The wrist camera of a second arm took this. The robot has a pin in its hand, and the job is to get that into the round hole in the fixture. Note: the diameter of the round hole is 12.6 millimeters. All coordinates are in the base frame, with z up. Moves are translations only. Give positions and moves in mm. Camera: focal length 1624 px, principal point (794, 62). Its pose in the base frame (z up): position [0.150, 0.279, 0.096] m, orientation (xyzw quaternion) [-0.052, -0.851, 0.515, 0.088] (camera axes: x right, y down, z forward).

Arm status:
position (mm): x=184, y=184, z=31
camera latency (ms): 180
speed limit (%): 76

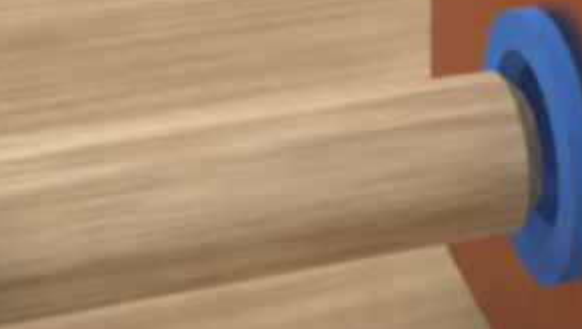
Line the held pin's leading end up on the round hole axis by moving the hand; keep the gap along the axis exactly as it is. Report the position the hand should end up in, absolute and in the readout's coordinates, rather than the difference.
x=184, y=184, z=31
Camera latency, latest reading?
180 ms
